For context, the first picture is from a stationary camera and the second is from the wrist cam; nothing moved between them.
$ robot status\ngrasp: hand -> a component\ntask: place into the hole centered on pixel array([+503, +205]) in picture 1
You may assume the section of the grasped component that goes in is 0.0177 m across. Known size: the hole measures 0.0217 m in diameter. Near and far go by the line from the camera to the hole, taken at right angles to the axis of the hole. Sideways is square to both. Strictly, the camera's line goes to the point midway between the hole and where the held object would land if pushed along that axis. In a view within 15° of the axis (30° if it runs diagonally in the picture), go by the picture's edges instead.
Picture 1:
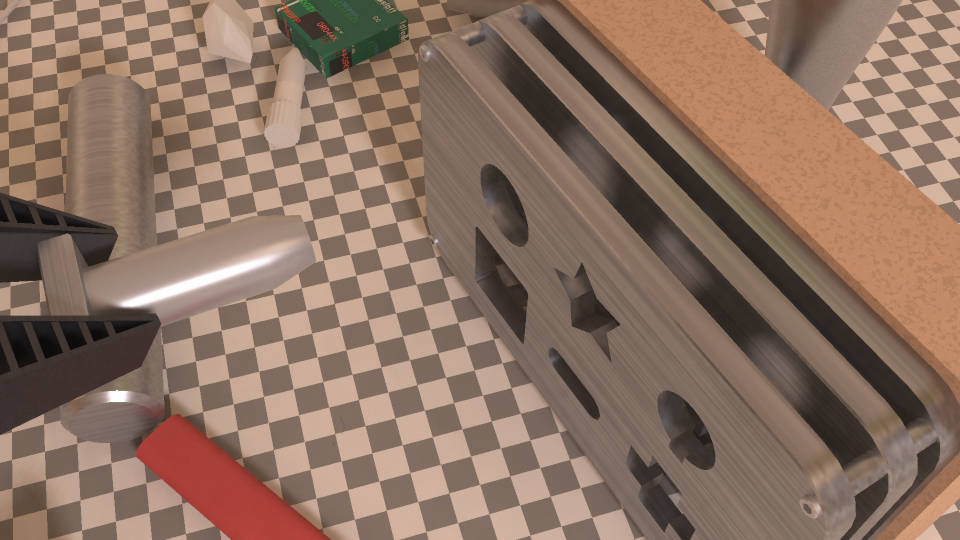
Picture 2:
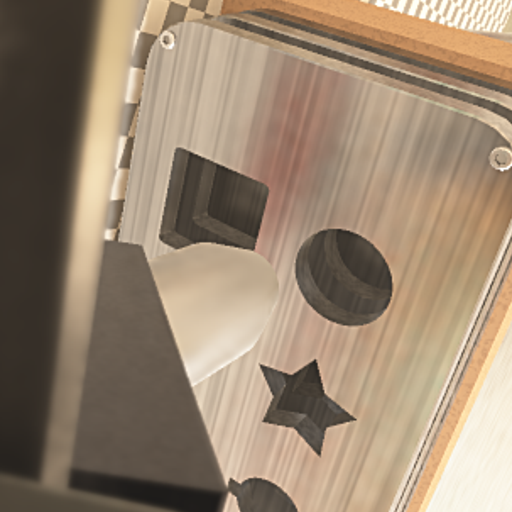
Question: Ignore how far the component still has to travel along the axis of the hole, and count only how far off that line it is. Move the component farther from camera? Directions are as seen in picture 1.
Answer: No
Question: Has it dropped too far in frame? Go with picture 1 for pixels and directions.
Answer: No
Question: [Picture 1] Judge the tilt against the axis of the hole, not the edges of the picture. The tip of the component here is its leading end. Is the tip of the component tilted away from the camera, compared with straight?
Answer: No
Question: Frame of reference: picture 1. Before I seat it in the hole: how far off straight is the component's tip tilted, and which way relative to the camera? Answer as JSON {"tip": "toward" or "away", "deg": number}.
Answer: {"tip": "toward", "deg": 5}
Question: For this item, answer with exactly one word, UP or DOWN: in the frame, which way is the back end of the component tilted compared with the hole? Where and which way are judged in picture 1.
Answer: UP
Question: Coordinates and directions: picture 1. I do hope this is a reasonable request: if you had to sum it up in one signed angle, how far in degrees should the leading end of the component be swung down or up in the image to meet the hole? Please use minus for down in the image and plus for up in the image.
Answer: +6°
